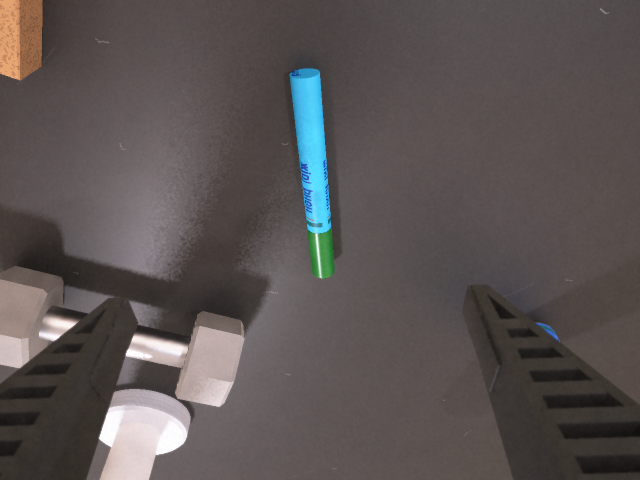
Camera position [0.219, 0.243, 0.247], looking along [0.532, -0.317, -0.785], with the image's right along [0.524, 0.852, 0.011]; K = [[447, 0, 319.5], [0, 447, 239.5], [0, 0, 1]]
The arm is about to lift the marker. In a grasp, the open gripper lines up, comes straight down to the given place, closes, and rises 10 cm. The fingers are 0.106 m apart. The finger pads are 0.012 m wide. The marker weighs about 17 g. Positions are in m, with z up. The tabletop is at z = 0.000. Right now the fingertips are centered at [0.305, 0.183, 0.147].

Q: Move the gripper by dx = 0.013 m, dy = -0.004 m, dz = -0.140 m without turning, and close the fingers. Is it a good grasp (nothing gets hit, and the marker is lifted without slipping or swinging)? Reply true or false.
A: true

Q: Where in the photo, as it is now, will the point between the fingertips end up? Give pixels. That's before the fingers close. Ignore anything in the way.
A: [311, 144]

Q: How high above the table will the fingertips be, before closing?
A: 0.007 m

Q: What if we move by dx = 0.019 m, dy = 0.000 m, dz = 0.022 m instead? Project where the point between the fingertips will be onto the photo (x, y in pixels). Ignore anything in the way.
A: [330, 393]

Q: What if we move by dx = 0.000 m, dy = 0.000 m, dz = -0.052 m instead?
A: [301, 212]
